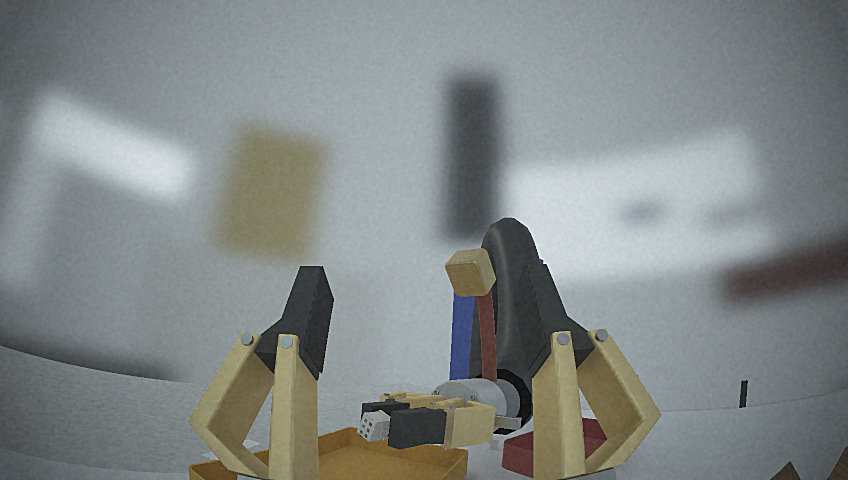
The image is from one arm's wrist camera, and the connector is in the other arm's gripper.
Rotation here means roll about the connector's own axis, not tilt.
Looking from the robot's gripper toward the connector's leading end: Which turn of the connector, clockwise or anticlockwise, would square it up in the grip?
Clockwise
